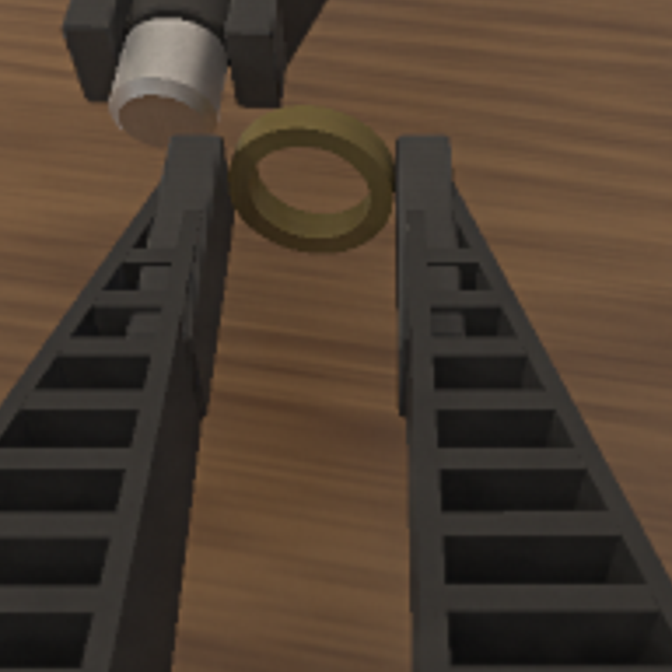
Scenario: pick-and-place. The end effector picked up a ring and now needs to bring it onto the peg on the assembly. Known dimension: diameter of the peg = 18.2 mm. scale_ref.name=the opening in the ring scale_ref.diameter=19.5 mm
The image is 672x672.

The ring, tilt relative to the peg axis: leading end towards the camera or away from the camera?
away
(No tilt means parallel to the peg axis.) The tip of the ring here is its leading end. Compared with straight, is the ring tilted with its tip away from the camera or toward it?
It's tilted with its tip away from the camera.
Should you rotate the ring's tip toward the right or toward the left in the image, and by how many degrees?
Toward the left, 7°
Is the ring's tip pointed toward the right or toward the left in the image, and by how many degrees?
Toward the right, 7°
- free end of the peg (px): [161, 122]
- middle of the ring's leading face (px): [315, 169]
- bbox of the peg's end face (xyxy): [118, 95, 203, 149]
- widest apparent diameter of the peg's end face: 87 px
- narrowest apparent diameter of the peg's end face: 52 px
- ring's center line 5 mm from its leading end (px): [310, 190]
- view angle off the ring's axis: 42 deg
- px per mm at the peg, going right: 6.1
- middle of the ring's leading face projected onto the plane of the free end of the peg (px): [319, 136]
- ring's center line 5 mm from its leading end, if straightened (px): [313, 194]
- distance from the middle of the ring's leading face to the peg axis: 26 mm
